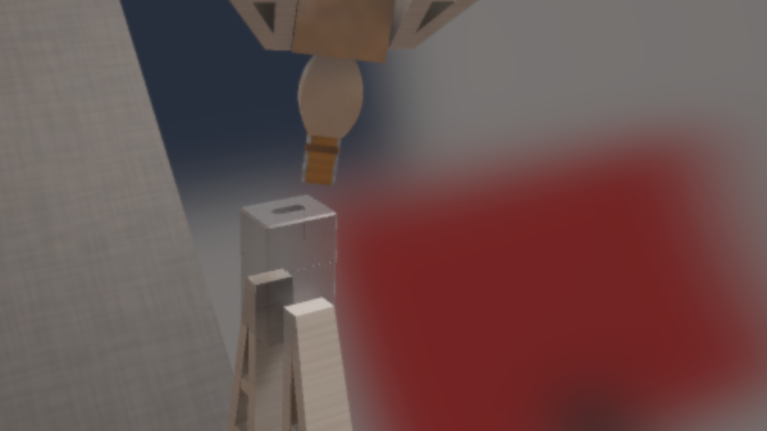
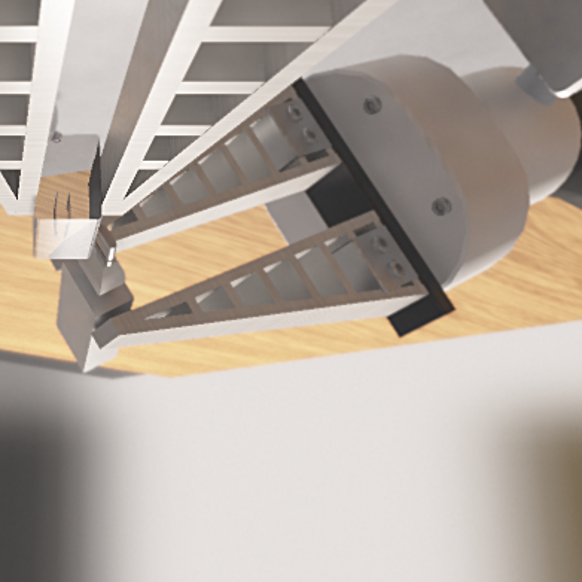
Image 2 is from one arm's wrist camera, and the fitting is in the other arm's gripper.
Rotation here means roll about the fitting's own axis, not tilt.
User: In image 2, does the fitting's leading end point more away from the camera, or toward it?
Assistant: Toward
